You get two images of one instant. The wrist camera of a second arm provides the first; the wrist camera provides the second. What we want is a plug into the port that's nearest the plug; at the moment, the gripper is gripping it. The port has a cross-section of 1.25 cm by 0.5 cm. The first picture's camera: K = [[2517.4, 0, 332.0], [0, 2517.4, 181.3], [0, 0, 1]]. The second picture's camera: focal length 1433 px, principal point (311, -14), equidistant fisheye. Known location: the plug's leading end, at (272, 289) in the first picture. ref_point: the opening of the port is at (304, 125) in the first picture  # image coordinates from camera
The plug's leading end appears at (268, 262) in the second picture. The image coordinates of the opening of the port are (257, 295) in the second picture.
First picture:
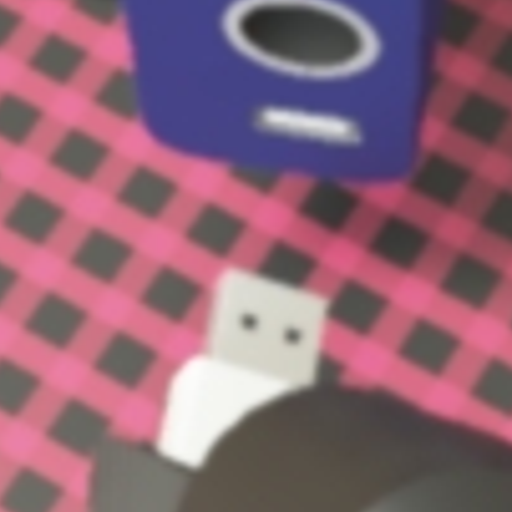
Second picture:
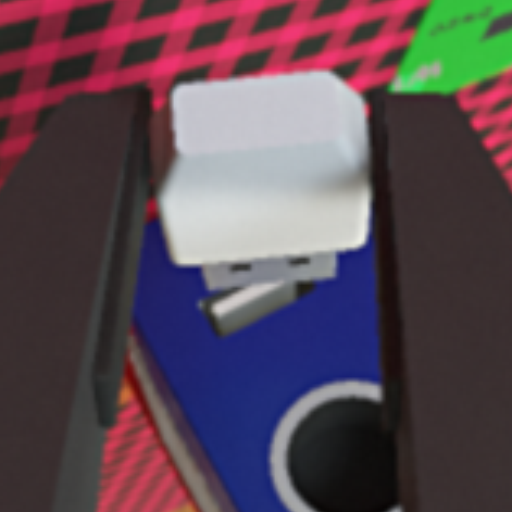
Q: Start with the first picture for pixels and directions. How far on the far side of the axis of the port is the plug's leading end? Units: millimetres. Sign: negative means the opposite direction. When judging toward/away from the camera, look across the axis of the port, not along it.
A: -5.1

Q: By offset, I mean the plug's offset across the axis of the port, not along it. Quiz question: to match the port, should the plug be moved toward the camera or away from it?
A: Away from it

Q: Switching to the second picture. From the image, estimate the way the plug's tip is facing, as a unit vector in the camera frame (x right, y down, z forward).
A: [0.00, 0.50, 0.86]

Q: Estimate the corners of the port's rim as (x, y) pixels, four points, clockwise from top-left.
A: (197, 302), (296, 252), (318, 288), (218, 340)

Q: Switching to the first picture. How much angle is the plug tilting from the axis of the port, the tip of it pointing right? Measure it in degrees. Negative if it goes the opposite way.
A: -0.7

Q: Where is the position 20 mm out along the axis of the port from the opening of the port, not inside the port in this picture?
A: (273, 275)

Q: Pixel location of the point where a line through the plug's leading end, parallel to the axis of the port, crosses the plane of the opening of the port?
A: (310, 105)

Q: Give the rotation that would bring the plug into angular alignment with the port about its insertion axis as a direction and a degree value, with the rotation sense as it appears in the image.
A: anticlockwise 22.6 deg

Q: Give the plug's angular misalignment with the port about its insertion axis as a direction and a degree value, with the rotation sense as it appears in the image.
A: clockwise 22.6 deg

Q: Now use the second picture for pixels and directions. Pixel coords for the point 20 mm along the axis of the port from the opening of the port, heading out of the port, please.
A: (252, 230)

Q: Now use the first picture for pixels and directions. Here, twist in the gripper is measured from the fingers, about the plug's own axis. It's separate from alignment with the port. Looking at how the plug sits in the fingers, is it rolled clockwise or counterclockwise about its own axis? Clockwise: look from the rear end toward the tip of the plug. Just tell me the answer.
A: Counterclockwise

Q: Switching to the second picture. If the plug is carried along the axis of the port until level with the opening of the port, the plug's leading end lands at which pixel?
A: (273, 337)

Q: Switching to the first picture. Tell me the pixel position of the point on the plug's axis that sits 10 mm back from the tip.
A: (257, 370)
